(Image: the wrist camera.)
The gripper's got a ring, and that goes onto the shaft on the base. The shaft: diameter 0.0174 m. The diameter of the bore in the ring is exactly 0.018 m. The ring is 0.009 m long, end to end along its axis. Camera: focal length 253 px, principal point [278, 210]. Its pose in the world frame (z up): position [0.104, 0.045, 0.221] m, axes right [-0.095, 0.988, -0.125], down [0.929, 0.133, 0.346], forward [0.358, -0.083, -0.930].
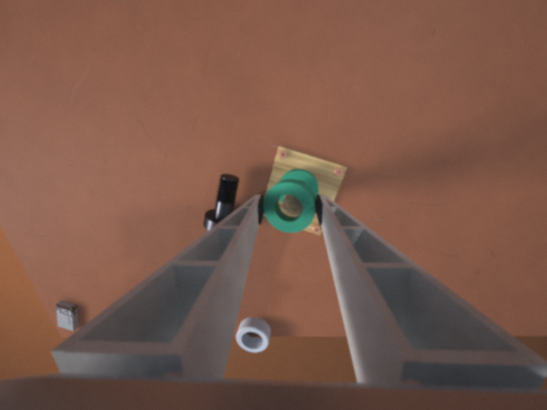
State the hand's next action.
Tilt the ring's rear end 9° right, pivoting on its leading end. Shift the ring 2 mm right and 3 mm to the far side. Then slide it straight on.
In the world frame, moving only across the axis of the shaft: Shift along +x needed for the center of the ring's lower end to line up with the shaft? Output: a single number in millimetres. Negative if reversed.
3
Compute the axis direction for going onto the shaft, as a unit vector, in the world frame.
[0.00, 0.00, -1.00]
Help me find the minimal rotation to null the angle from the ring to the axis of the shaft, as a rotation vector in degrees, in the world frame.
[-9, 0, 0]
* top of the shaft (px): [295, 203]
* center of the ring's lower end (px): [291, 203]
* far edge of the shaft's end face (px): [292, 214]
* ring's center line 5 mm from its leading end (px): [290, 206]
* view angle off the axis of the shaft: 19°
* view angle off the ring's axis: 22°
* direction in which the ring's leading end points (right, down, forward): [0.28, -0.33, 0.90]
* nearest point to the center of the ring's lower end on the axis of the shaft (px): [294, 208]
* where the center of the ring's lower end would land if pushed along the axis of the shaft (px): [292, 199]
